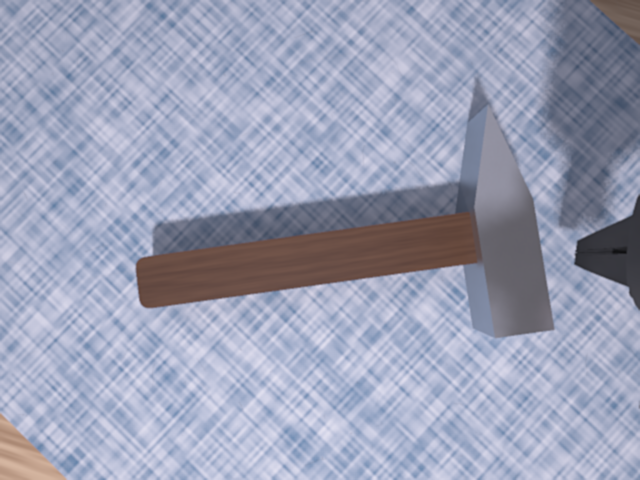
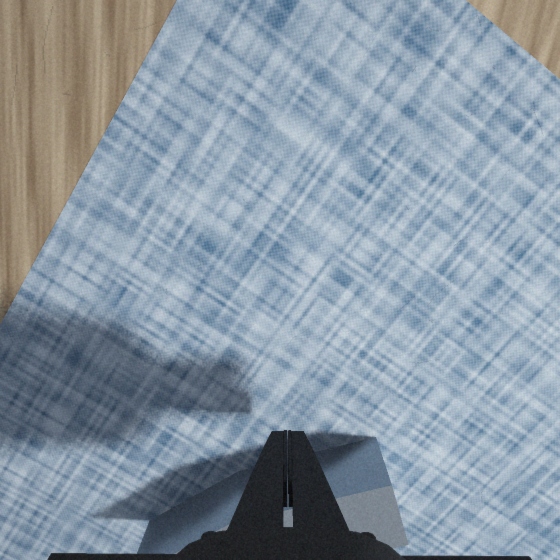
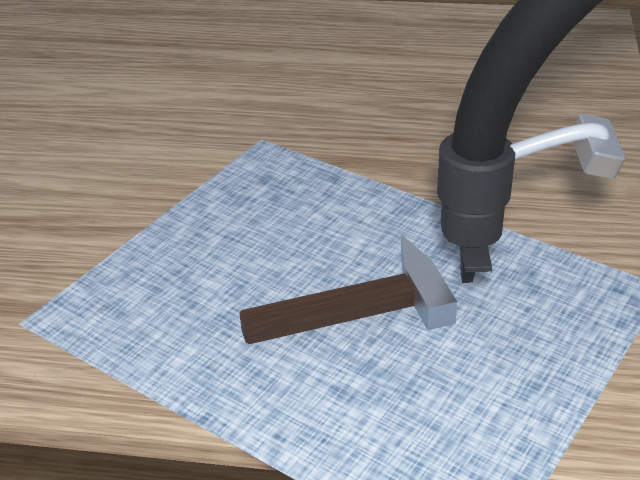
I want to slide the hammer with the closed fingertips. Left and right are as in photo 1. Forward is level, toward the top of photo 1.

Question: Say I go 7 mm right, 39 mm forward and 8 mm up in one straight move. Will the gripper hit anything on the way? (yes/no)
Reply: no
